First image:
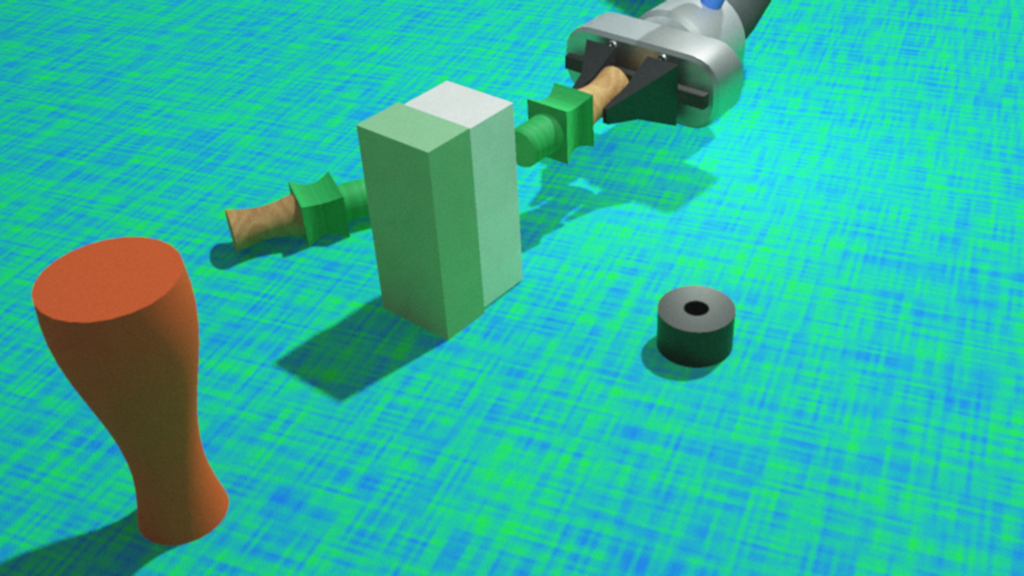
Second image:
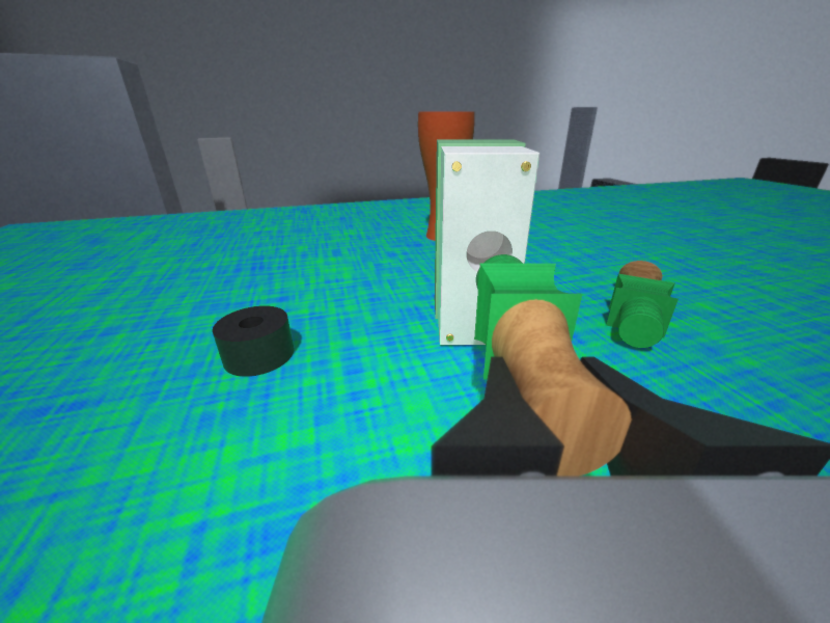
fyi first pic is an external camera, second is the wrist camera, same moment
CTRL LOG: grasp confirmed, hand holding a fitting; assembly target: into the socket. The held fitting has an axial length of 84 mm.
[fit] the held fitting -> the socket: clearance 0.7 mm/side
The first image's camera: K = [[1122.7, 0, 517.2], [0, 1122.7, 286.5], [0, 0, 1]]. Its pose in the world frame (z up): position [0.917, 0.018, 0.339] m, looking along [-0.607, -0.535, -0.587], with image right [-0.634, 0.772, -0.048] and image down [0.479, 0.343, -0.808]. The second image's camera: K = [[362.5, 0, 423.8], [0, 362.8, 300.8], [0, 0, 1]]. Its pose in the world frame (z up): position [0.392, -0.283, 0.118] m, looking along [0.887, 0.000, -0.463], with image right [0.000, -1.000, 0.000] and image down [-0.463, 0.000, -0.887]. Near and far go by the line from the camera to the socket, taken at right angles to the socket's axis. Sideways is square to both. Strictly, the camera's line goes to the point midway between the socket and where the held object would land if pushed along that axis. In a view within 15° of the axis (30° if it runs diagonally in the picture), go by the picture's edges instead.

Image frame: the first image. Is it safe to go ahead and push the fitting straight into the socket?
Yes. It's lined up and straight, so guide it straight in.
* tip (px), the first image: (519, 149)
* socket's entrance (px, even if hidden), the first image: (482, 173)
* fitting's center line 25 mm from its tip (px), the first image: (549, 130)
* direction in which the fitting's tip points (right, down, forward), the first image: [-0.63, 0.48, -0.61]
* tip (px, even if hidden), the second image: (500, 277)
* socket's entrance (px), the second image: (489, 253)
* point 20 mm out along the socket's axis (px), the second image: (496, 268)
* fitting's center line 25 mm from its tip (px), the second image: (514, 305)
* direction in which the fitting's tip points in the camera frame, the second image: [0.00, -0.46, 0.89]
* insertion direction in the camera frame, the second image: [0.00, -0.46, 0.89]
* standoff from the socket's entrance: 29.7 mm
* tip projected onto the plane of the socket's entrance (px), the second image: (489, 253)
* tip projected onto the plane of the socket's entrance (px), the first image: (482, 173)
